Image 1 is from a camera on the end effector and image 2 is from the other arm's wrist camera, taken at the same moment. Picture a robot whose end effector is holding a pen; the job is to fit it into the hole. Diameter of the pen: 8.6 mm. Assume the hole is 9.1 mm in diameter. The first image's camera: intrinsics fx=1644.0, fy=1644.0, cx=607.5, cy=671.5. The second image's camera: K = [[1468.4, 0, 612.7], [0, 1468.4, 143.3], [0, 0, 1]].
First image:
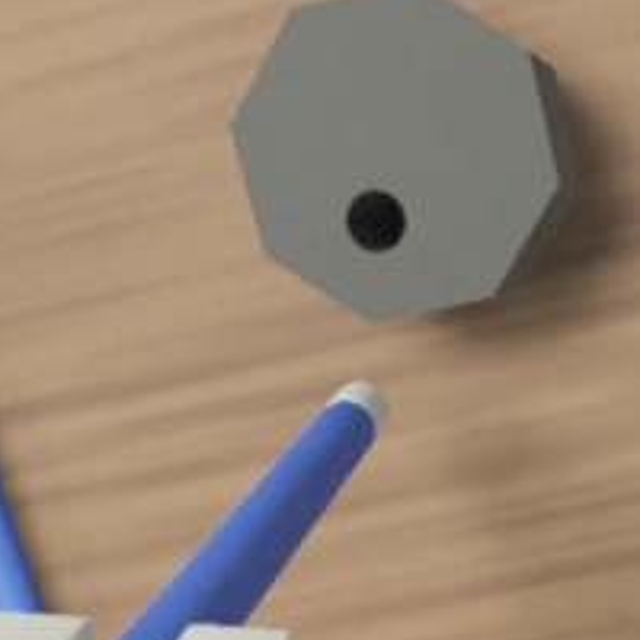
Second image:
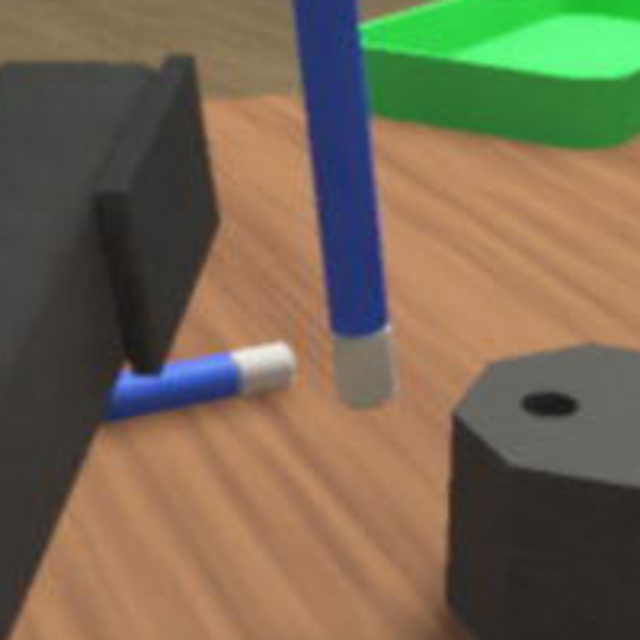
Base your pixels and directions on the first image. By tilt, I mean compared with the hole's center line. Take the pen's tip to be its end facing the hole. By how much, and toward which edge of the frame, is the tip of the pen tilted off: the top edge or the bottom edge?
6.9° toward the top edge

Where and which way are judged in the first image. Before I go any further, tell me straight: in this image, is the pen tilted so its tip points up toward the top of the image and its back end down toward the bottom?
Yes

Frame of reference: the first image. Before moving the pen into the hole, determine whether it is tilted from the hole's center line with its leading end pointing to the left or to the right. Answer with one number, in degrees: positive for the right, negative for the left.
-2.1

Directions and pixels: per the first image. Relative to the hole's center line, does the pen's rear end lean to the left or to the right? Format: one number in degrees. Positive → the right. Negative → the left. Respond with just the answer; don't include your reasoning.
2.1

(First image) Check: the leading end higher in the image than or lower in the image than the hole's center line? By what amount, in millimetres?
lower, 27.4 mm

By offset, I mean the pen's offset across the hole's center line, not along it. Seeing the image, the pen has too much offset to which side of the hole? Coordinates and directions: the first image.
The left

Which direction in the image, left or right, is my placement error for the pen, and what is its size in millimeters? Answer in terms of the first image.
Left, 2.6 mm
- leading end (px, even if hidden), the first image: (362, 408)
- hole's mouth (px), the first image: (376, 221)
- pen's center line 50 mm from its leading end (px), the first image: (286, 504)
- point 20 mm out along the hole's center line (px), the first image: (343, 222)
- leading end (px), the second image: (367, 398)
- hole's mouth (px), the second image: (549, 404)
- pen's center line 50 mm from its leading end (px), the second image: (332, 73)
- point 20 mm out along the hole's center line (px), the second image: (556, 281)
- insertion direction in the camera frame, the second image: [-0.06, 0.96, 0.27]
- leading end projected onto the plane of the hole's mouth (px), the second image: (367, 413)
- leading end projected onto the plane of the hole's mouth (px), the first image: (366, 407)

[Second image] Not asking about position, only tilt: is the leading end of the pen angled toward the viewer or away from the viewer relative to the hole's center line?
away

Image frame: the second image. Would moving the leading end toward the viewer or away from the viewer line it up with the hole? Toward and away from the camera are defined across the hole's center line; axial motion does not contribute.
away

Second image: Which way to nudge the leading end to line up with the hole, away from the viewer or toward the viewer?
away

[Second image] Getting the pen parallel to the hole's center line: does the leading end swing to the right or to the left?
left

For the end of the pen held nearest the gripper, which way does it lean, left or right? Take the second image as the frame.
left
